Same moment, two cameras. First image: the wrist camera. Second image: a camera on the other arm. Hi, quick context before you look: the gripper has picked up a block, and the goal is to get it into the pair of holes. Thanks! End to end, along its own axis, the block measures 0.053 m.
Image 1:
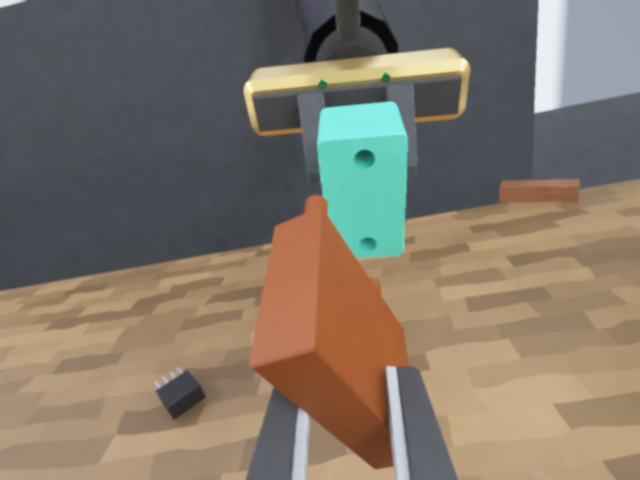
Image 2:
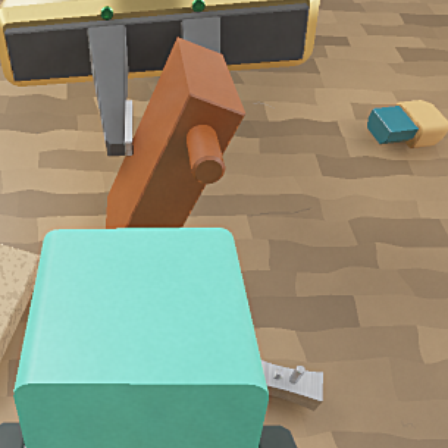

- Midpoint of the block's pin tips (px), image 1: (345, 246)
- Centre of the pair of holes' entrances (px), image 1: (366, 205)
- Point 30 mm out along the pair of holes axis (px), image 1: (371, 261)
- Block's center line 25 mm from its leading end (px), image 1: (347, 311)
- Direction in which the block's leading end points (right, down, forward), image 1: [0.03, -0.66, 0.75]
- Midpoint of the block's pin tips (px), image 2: (170, 241)
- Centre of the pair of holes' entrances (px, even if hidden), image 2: (135, 342)
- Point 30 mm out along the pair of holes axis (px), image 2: (134, 237)
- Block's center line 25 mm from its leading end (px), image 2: (164, 180)
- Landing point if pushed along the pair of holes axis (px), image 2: (178, 333)
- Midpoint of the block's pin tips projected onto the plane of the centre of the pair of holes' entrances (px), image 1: (344, 201)
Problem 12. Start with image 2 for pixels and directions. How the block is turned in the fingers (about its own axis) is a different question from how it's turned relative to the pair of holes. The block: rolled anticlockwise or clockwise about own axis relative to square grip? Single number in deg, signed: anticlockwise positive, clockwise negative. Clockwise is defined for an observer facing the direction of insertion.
+25
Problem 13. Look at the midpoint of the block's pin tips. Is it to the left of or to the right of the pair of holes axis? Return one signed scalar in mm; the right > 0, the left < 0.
+7.6
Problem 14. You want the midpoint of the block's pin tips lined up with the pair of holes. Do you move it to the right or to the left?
Left
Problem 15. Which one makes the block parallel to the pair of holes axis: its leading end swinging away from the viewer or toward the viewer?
Away
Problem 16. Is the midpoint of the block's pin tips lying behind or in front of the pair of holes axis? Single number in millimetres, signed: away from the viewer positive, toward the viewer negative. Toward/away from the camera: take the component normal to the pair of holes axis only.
-2.2
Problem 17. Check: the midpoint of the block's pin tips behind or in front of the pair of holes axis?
In front
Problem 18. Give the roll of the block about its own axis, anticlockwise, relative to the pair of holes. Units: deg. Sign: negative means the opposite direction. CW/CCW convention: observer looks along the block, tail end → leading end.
+23
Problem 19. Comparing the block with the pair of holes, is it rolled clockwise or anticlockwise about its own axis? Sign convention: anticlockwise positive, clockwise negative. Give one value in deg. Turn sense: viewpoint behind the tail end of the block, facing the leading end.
+23
